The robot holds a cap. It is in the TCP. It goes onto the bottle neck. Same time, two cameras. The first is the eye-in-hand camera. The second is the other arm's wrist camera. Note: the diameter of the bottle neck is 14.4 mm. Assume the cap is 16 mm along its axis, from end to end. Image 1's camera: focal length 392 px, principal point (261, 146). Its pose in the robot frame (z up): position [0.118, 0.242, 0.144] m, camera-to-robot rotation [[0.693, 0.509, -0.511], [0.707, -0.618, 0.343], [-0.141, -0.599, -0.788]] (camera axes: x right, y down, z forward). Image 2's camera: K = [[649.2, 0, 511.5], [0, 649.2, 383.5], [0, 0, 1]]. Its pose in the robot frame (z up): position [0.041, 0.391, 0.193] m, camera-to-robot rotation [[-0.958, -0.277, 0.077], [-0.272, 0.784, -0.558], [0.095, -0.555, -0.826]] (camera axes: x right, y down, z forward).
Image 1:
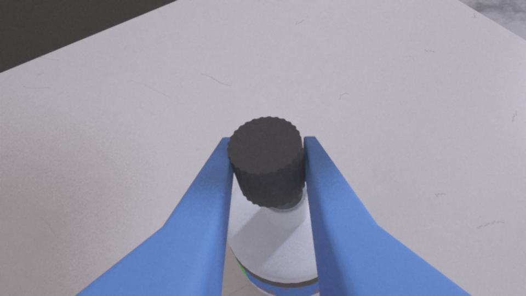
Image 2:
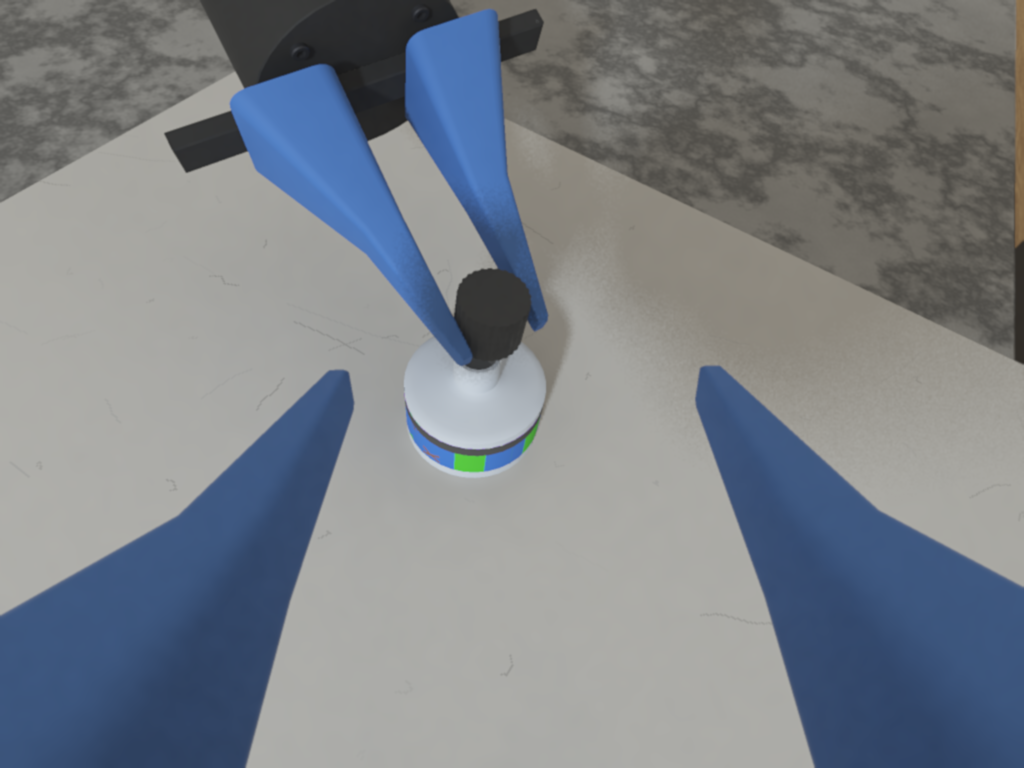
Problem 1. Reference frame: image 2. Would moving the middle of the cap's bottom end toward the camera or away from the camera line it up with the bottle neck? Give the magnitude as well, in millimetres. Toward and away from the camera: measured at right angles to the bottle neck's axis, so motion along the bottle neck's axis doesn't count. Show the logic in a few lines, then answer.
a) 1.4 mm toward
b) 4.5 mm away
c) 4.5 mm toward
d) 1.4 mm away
Image 2: bottom at (487, 332), bottle neck at (478, 353)
Image 1: bottom at (272, 178), bottle neck at (284, 192)
Let g be the gap along the axis, d the offset away from image 2's camera, and s the offset to the right in image 2
s ≈ 2.1 mm
In image 2 it looks 6.3 mm out along the axis: 0.6 g + 0.8 d - 0.01 s = 6.3
In image 1 it looks 4.7 mm out along the axis: 0.51 g - 0.66 d + 0.55 s = 4.7
Solving: g = 8.7 mm, d = 1.4 mm
=> a

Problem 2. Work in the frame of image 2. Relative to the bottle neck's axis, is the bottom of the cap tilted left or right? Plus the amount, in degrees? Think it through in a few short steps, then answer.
Bottom at (487, 332)
10 mm back along its center line: (491, 310)
If it were straight, that would be at (489, 309)
The difference has a component of 2.0 px right
At about 3.66 px/mm, that's 2.0 / 3.66 = 0.5 mm
Its top leans asin(0.5 / 10) = 3° that way, so its bottom points left
=> 3° left

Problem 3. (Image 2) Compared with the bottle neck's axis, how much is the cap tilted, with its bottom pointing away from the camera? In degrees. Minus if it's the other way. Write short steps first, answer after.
If it were straight, the cap would be seen about 38° from end-on
It's seen about 37° from end-on
Its top leans 38 - 37 = 1° toward the camera, so its bottom points away from the camera
=> +1
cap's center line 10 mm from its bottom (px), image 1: (267, 157)
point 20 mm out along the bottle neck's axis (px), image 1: (277, 155)
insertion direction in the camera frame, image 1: [0.14, 0.60, 0.79]
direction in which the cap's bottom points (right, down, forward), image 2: [-0.15, 0.52, 0.84]
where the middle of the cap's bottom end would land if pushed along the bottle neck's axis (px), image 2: (485, 350)
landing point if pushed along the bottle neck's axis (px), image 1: (276, 193)

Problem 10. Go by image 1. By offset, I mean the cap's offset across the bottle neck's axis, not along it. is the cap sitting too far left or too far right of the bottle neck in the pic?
too far left

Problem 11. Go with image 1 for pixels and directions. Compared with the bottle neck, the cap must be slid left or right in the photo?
Right
